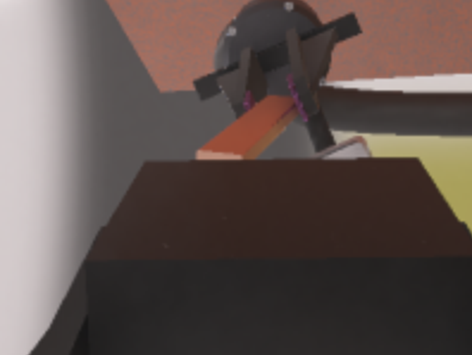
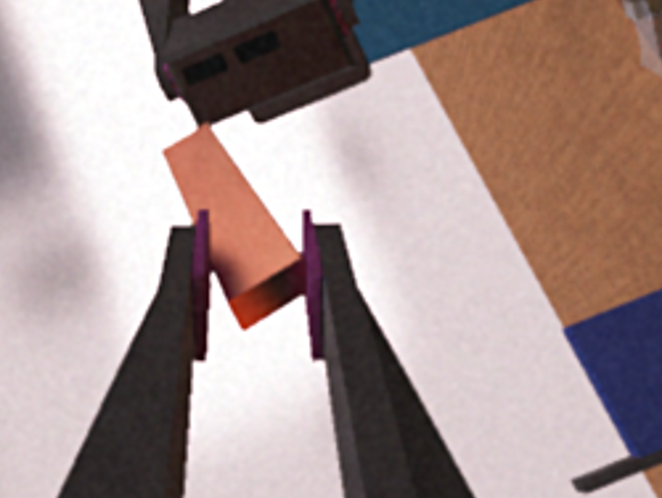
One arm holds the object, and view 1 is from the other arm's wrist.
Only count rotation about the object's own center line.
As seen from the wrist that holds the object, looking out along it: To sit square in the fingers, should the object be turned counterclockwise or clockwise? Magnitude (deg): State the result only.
Clockwise, 25 degrees

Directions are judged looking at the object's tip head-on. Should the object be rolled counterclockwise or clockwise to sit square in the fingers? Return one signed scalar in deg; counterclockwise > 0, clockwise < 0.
25

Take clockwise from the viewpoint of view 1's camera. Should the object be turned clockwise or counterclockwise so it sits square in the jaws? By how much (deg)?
Counterclockwise, 25 degrees

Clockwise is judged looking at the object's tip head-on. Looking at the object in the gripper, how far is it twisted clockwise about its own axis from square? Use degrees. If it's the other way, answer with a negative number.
25
